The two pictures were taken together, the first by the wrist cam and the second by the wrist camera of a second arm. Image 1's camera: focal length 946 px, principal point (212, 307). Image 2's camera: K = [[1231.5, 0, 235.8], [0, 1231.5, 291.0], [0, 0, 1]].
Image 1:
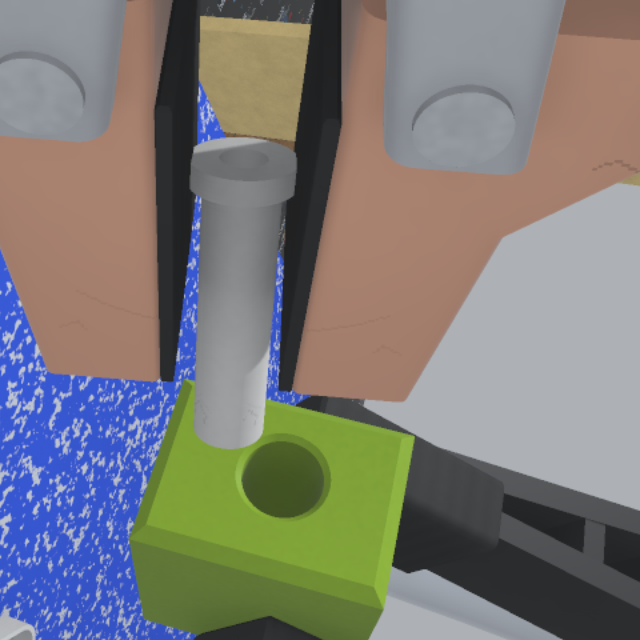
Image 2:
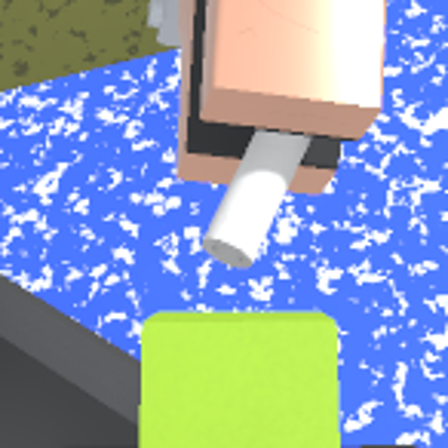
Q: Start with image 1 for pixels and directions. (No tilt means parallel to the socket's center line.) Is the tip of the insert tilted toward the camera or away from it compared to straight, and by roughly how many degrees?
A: Toward the camera, 24°

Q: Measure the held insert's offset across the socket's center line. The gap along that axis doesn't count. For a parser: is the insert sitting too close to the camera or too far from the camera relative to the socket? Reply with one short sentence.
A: It is too close to the camera.

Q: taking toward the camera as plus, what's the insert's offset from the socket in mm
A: +1 mm

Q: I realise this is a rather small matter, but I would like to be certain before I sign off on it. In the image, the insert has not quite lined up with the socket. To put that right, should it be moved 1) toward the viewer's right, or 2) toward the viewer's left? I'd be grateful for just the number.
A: 1

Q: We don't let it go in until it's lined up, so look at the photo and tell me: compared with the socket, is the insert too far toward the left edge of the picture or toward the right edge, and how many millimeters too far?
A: Toward the left edge, 5 mm

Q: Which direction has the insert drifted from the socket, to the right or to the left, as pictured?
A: It has drifted to the left.
